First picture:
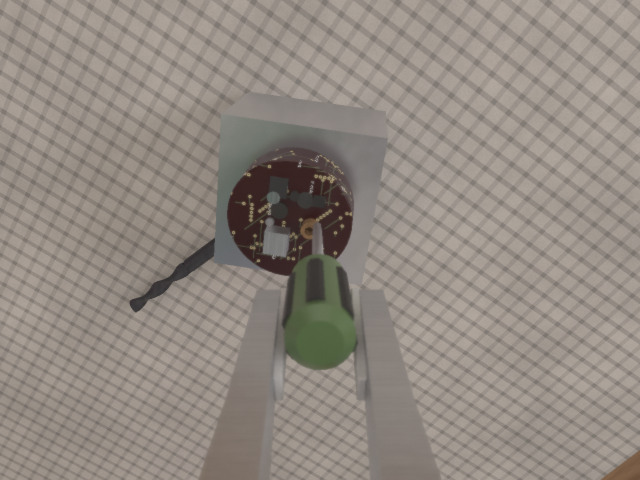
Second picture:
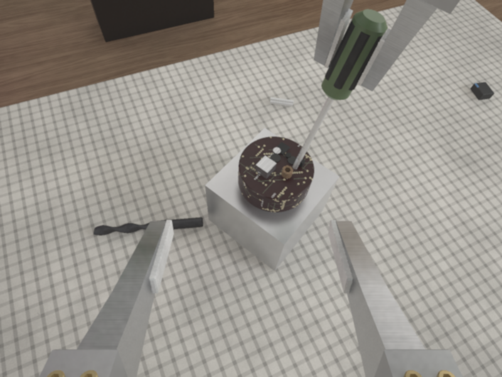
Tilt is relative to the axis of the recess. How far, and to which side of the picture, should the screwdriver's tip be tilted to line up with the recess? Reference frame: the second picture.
8.2° to the right
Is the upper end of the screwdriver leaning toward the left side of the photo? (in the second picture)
No
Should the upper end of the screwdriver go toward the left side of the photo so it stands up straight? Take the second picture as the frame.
Yes
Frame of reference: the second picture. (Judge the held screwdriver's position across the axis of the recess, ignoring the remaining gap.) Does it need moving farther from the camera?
No.
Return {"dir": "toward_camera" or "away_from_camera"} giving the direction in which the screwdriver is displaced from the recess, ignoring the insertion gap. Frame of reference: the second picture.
{"dir": "away_from_camera"}
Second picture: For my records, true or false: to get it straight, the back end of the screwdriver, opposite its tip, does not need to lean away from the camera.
True
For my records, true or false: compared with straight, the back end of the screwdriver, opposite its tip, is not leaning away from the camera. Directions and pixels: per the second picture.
False
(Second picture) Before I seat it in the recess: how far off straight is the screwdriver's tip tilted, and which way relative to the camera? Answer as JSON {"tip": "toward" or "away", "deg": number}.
{"tip": "toward", "deg": 7.5}
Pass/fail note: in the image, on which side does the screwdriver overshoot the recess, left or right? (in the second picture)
Right
